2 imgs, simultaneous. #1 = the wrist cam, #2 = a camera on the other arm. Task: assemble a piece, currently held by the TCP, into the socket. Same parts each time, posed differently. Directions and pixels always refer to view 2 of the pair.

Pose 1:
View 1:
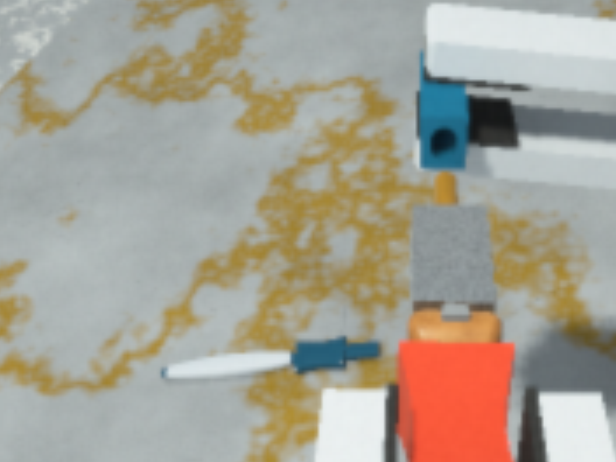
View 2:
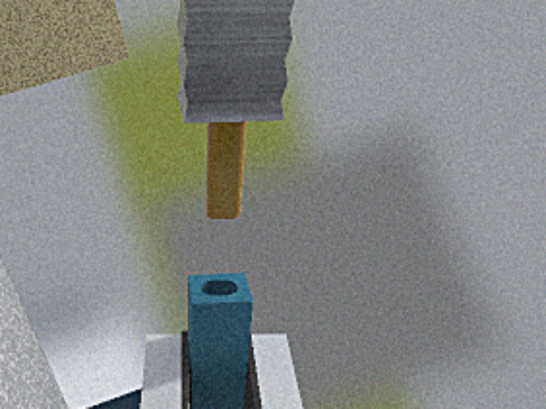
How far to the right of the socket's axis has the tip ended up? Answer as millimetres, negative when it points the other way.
0.0

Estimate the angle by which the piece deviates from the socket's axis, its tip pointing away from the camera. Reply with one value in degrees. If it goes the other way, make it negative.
0

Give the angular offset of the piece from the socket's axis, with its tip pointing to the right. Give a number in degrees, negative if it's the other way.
0

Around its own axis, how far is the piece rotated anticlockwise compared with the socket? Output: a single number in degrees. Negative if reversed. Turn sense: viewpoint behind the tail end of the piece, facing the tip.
0

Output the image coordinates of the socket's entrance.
(219, 287)

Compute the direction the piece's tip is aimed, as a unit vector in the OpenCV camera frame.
[0.00, 0.83, 0.56]

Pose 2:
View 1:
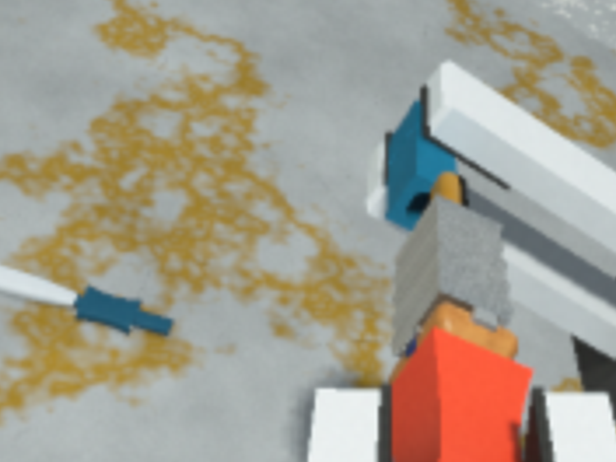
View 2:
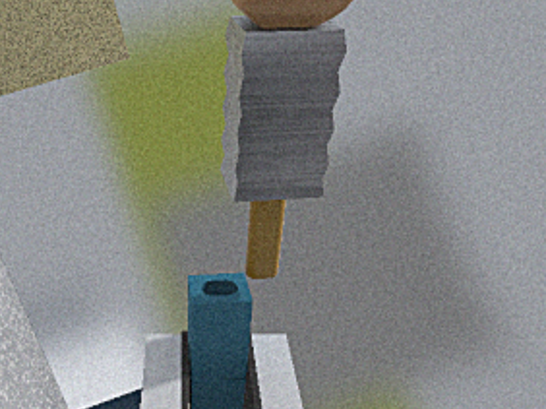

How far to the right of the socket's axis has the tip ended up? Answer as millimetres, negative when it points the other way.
+6.8

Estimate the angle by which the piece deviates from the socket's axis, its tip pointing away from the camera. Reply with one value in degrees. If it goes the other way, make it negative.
0

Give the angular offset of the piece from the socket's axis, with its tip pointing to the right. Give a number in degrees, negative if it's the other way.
0

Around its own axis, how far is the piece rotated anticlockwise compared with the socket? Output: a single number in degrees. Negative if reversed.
+2

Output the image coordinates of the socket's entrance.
(219, 287)

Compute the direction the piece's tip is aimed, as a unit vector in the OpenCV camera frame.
[0.00, 0.83, 0.56]

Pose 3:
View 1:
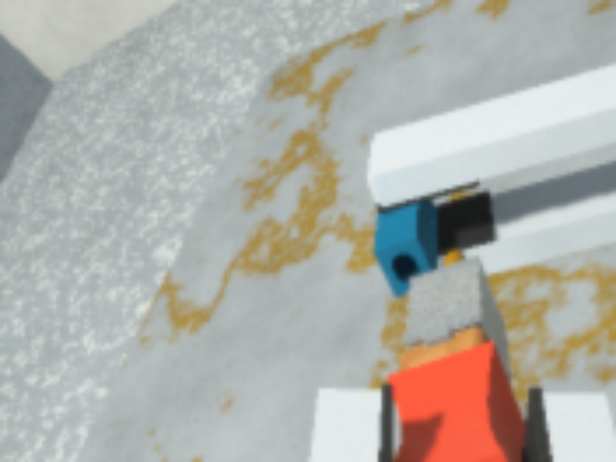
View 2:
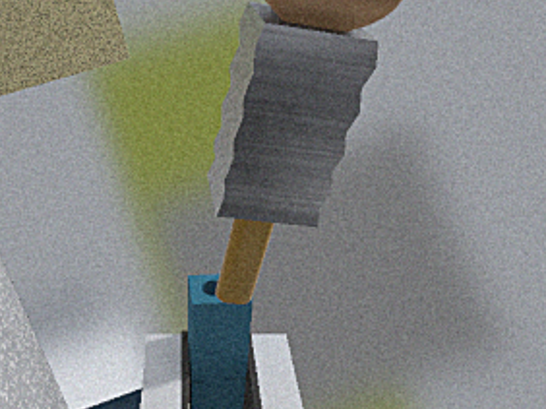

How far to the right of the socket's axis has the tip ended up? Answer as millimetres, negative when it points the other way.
+2.2

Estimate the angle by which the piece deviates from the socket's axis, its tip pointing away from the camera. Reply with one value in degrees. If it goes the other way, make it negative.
+1

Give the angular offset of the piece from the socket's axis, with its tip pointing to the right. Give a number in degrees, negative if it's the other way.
-9

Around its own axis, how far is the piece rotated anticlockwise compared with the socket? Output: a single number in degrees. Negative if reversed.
-1

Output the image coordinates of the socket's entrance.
(219, 287)

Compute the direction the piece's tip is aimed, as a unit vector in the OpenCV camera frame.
[-0.16, 0.80, 0.58]

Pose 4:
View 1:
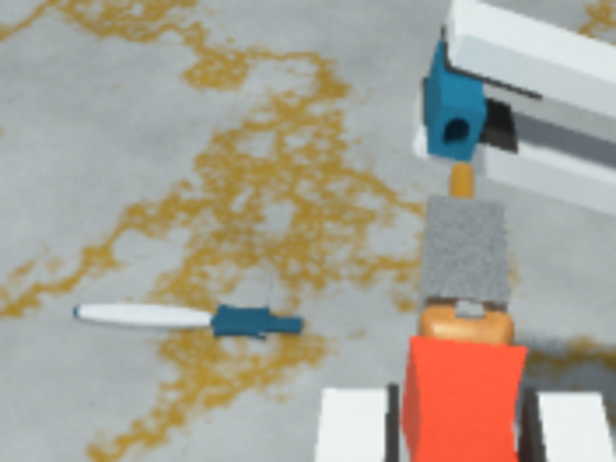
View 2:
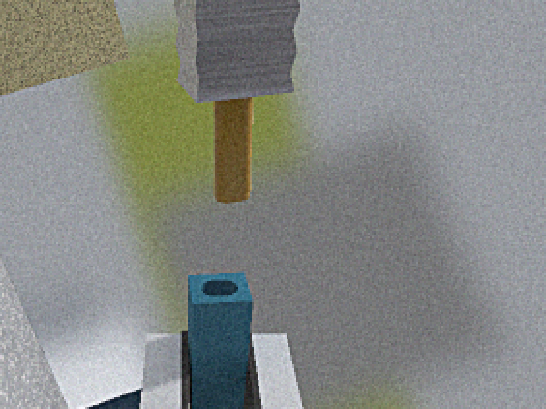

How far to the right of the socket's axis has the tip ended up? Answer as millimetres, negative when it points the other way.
+1.3

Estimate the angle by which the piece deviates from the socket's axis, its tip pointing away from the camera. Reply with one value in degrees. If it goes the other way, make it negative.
-1

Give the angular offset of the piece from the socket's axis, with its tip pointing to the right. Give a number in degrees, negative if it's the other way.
+2

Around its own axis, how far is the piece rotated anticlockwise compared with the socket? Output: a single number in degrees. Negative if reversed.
+8

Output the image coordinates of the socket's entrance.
(219, 287)

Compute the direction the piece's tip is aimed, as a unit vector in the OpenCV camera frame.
[0.04, 0.84, 0.54]
